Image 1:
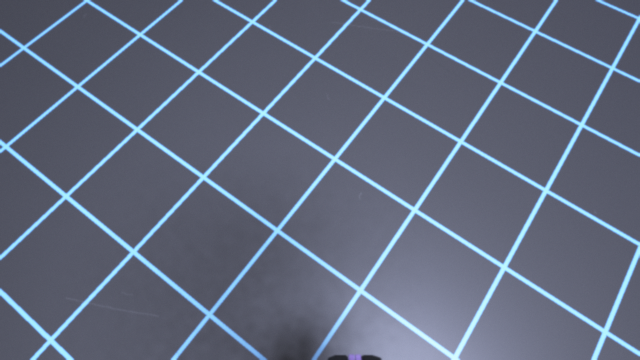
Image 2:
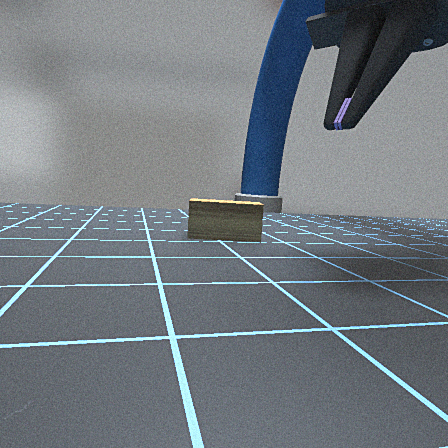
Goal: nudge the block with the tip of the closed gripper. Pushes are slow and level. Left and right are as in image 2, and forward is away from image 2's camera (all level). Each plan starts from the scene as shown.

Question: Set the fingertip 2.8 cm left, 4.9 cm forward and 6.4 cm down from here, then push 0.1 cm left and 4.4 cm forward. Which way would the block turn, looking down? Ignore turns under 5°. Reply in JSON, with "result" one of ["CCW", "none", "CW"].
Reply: {"result": "CCW"}

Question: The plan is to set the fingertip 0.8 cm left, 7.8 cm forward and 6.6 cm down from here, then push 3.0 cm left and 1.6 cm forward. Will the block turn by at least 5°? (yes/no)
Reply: no

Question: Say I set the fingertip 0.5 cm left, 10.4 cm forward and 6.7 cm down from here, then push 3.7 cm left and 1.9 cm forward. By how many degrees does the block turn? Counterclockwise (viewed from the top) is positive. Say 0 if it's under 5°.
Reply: 38

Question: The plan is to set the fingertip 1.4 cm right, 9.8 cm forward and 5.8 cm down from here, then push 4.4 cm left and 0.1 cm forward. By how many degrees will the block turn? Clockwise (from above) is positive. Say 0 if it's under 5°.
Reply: 0

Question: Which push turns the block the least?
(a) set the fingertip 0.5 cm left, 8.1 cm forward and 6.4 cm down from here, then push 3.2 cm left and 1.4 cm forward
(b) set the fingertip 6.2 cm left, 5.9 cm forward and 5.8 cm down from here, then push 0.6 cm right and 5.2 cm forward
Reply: (a)

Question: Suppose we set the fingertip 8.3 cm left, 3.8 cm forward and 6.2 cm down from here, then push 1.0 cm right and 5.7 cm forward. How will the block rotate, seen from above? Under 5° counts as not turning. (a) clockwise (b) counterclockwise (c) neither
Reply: a

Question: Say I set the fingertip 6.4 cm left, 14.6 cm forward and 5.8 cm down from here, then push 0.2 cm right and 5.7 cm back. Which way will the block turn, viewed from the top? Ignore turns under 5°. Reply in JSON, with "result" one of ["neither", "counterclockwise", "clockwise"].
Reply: {"result": "counterclockwise"}

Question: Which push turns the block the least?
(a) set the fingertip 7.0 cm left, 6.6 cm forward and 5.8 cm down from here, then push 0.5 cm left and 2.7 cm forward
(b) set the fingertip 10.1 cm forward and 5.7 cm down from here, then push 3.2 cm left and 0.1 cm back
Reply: (b)
